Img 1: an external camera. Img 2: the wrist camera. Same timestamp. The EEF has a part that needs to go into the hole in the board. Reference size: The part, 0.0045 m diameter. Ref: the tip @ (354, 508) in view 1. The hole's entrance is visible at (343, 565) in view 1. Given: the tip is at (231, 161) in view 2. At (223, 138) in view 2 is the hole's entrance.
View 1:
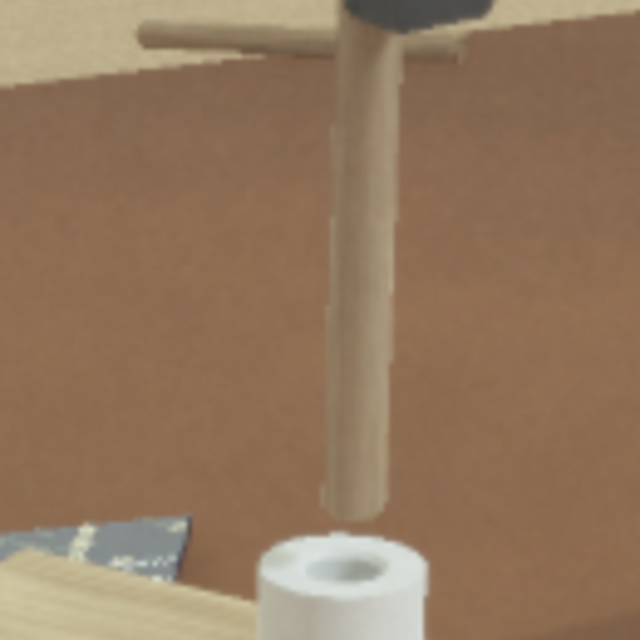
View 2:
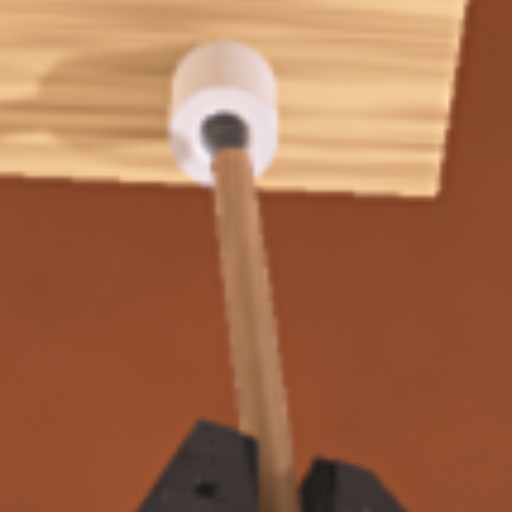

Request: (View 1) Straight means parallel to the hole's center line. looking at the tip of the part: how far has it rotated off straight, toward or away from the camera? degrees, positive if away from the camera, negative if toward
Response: +12°
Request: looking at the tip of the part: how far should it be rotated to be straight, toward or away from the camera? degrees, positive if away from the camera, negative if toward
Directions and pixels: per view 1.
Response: -12°
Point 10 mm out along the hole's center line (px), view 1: (348, 443)
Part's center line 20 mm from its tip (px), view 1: (361, 281)
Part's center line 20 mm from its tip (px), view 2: (246, 283)
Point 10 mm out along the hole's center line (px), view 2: (223, 180)
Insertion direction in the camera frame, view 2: [0.00, -0.60, 0.80]
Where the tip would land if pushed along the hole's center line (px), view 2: (230, 141)
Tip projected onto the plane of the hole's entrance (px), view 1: (351, 569)
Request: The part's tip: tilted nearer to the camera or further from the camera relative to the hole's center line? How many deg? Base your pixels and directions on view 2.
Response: Nearer, 11°
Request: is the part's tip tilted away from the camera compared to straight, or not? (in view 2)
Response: no
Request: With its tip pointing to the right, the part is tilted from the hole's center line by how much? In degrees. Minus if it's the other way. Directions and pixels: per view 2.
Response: -4
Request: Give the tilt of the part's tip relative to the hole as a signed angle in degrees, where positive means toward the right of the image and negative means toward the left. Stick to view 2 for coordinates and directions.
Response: -4°
